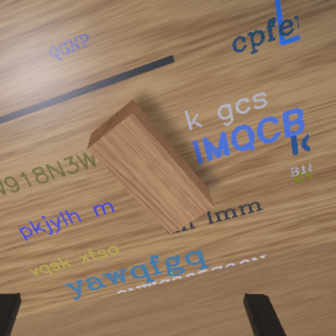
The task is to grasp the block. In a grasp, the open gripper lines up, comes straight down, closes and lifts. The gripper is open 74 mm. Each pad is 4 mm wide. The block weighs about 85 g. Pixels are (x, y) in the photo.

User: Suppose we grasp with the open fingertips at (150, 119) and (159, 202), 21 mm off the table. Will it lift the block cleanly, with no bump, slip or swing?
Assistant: No.
